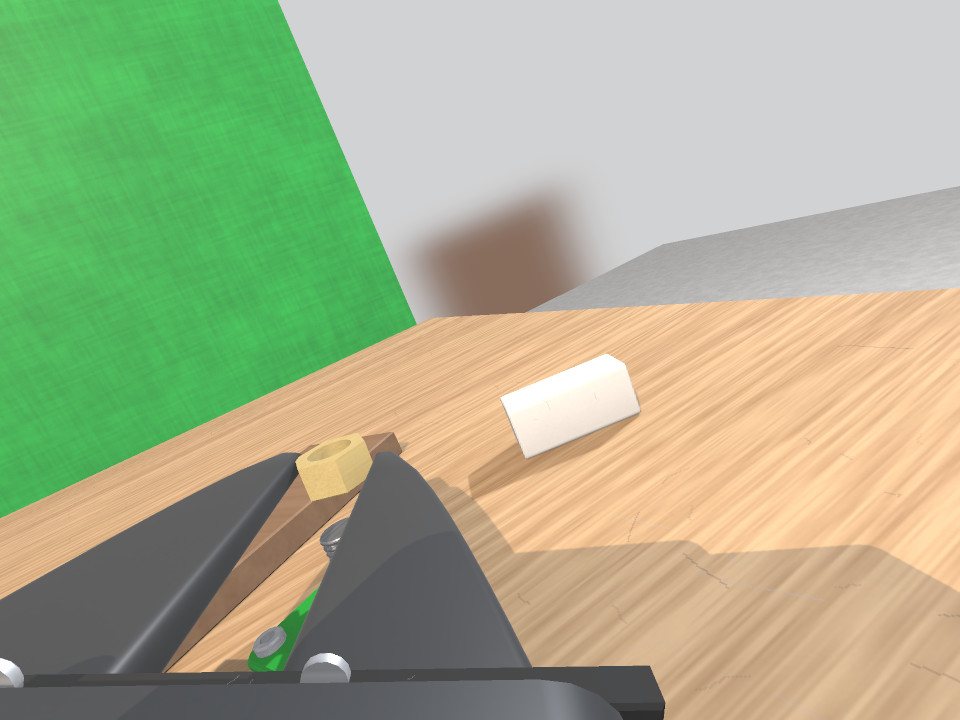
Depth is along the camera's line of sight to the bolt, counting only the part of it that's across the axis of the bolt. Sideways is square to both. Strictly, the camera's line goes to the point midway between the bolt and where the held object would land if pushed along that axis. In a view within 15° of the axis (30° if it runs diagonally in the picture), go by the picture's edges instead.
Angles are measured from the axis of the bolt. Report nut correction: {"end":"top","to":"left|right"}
{"end":"top","to":"left"}

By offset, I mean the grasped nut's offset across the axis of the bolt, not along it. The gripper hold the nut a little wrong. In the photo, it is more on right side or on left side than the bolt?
Right side

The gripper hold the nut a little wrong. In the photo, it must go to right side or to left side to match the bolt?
Left side

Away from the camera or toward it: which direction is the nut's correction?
Toward the camera.
